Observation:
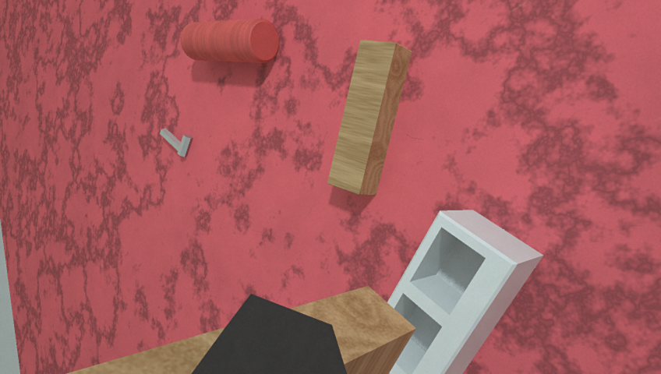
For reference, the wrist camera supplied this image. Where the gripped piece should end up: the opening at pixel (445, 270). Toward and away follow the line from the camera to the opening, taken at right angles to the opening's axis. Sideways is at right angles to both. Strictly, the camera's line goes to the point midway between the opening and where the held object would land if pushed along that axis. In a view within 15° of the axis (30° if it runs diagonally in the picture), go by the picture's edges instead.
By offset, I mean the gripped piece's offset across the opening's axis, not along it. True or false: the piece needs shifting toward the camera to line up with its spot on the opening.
False

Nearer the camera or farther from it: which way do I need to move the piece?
Farther from it.

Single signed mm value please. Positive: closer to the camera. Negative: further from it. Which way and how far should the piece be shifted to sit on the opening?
-10.4

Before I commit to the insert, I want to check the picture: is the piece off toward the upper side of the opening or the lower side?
It's off toward the lower side in the picture.

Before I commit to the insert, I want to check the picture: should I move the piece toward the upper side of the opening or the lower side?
Move it toward the upper side in the picture.
